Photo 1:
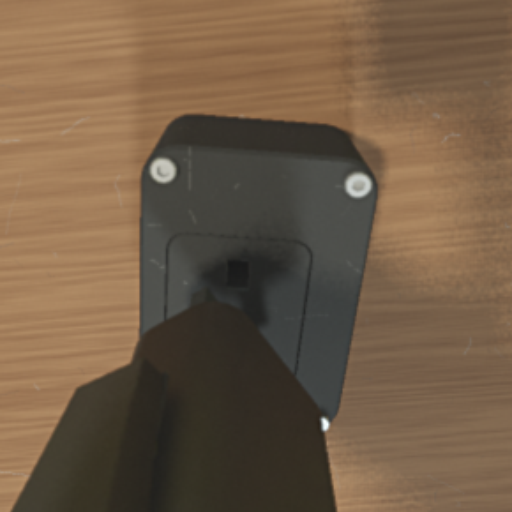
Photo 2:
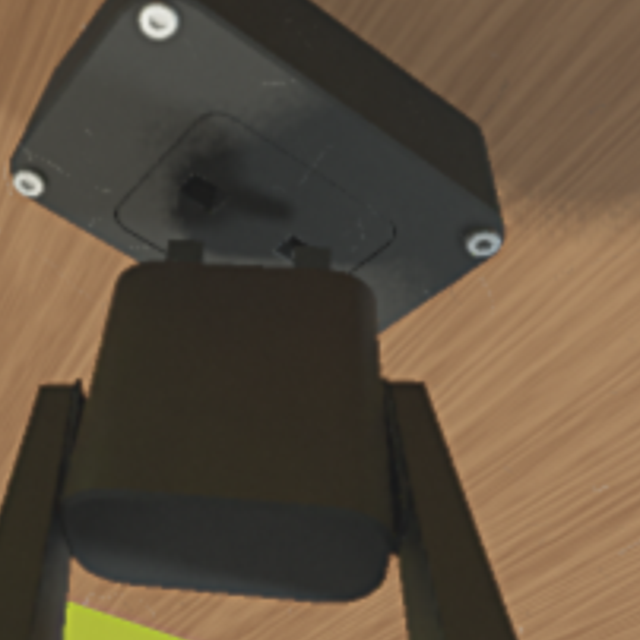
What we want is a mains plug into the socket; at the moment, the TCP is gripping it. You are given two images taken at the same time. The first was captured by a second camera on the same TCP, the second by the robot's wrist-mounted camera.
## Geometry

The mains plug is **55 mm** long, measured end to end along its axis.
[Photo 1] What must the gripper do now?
Roll the mains plug 37° clockwise, as seen from its tail end. Then guide it straight in.
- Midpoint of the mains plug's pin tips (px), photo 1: x=233, y=331
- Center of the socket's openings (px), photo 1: x=234, y=313
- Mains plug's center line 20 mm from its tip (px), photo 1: x=230, y=406
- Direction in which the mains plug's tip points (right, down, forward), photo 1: [0.01, -0.34, 0.94]
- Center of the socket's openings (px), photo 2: x=252, y=224
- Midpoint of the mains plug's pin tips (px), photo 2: x=249, y=249
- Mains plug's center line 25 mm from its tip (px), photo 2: x=239, y=363
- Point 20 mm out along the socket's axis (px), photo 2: x=242, y=306
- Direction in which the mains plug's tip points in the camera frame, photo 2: [0.11, -0.64, 0.76]
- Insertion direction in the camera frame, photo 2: [0.13, -0.63, 0.77]
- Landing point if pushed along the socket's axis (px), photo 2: x=251, y=224
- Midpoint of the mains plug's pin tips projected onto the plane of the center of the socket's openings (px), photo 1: x=234, y=313
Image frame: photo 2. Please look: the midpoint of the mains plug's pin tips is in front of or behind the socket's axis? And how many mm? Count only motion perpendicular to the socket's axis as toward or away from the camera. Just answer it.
0.0 mm
